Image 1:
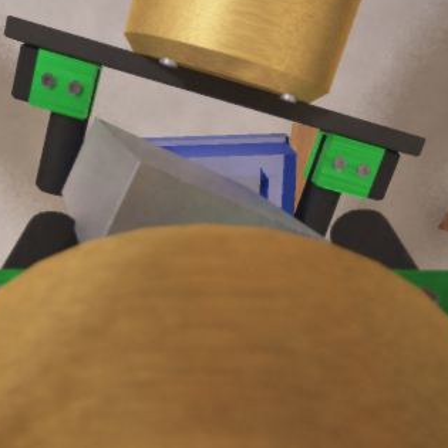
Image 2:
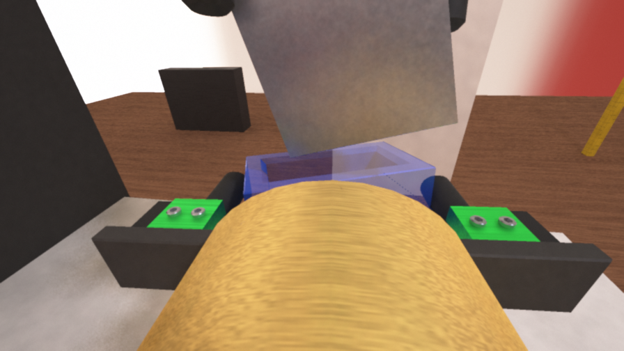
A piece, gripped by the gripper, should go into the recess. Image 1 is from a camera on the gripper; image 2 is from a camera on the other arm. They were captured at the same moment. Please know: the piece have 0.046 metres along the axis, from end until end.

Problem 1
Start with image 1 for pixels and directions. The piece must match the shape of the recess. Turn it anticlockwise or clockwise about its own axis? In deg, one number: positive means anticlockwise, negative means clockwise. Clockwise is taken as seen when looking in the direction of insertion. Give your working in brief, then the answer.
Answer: Across its leading end, its midline runs from (143, 223) to (177, 154)
Matched to the recess, that would run from (161, 224) to (158, 151)
So it's rolled about 29° clockwise
Final answer: 29

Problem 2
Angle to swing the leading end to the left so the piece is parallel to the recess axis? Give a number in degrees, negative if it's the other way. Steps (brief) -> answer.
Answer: Leading end at (160, 189)
20 mm back along its center line: (183, 213)
If it were straight, that would be at (160, 215)
The difference has a component of 23.3 px to the right
At about 4.25 px/mm, that's 23.3 / 4.25 = 5.5 mm
Its tail end leans asin(5.5 / 20) = 16° that way, so its leading end points to the left
Final answer: -16

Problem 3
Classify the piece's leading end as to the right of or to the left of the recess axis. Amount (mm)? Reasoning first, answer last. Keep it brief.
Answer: Leading end at (160, 189), recess at (188, 218)
Gap along the axis ≈ 14.0 mm
Pushed straight in, it lands at (160, 174)
Its miss has a component of 24.9 px to the left
Scale that way ≈ 3.31 px/mm
Offset = 24.9 / 3.31 = 7.5 mm
Final answer: 7.5 mm left

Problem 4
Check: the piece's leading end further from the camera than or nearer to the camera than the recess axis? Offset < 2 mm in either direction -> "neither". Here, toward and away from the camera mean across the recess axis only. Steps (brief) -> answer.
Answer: Image 1: leading end at (160, 189), recess at (188, 218)
Image 2: leading end at (366, 130), recess at (330, 161)
Let g be the gap along the axis, d the offset away from image 1's camera, and s the offset to the right in image 1
s ≈ -7.5 mm
In image 1 it looks -9.0 mm out along the axis: 0.36 g + 0.93 d + 0.06 s = -9.0
In image 2 it looks 9.5 mm out along the axis: 0.95 g + 0.31 d - 0.11 s = 9.5
Solving: g = 13.9 mm, d = -14.6 mm
Final answer: nearer

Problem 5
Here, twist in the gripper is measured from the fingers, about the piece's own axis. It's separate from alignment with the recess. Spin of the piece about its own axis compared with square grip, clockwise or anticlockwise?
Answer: clockwise
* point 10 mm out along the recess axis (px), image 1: (190, 230)
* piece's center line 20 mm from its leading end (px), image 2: (350, 66)
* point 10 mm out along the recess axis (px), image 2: (329, 135)
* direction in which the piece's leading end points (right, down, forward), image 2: [0.31, 0.85, 0.41]
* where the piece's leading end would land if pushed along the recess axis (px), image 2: (365, 170)

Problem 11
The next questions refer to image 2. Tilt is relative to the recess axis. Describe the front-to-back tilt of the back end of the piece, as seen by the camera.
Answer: Leaning toward the camera

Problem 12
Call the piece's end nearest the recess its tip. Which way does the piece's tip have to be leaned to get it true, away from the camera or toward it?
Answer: Toward

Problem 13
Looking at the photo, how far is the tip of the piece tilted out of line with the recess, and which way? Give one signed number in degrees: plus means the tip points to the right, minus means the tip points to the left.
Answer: 15°

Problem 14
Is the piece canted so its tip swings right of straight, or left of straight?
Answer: Right
